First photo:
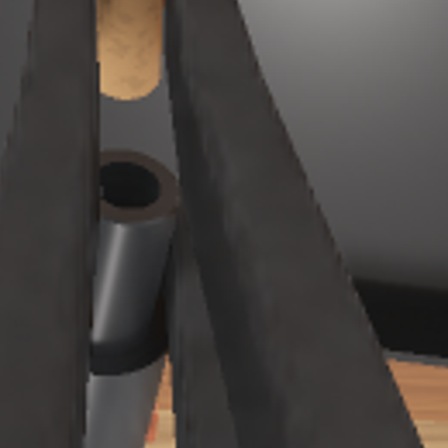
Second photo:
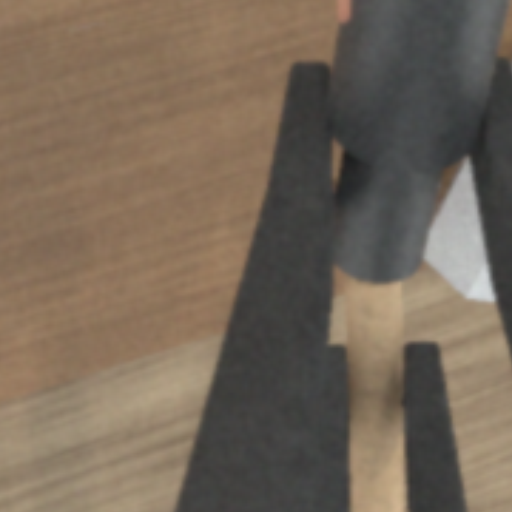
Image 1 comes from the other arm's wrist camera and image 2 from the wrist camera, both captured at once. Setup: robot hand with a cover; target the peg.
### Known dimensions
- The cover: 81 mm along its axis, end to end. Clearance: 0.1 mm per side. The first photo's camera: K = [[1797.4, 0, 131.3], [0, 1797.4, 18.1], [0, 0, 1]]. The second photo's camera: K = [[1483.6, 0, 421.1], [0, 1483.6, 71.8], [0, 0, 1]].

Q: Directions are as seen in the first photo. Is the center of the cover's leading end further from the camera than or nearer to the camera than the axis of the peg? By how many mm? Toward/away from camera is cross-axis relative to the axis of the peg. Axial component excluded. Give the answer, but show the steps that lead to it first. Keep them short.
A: The first photo: leading end at (126,185), peg at (125,79)
The second photo: leading end at (375,250), peg at (373,274)
Let g be the gap along the axis, d the offset away from the first photo's camera, and s the offset to the right in the first photo
s ≈ 0.3 mm
In the first photo it looks 11.4 mm out along the axis: 0.67 g - 0.74 d = 11.4
In the second photo it looks 3.0 mm out along the axis: 0.8 g + 0.6 d - 0.05 s = 3.0
Solving: g = 9.1 mm, d = -7.1 mm
=> Nearer, 7.1 mm
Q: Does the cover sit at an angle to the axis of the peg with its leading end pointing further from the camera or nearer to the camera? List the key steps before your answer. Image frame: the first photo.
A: Leading end at (126,185)
20 mm back along its center line: (99,312)
If it were straight, that would be at (124,292)
The difference has a component of 22.7 px nearer to the camera
At about 7.15 px/mm, that's 22.7 / 7.15 = 3.2 mm
Its rear end leans asin(3.2 / 20) = 9° that way, so its leading end points further from the camera
=> Further
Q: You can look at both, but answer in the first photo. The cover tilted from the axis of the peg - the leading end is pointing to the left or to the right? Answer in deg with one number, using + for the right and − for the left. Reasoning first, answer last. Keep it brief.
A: Leading end at (126,185)
20 mm back along its center line: (99,312)
If it were straight, that would be at (124,292)
The difference has a component of 24.6 px to the left
At about 8.61 px/mm, that's 24.6 / 8.61 = 2.9 mm
Its rear end leans asin(2.9 / 20) = 8° that way, so its leading end points to the right
=> 8
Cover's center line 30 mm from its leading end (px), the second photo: (414,57)
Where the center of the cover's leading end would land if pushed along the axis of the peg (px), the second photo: (375,308)
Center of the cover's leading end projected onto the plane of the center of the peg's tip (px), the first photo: (127,130)
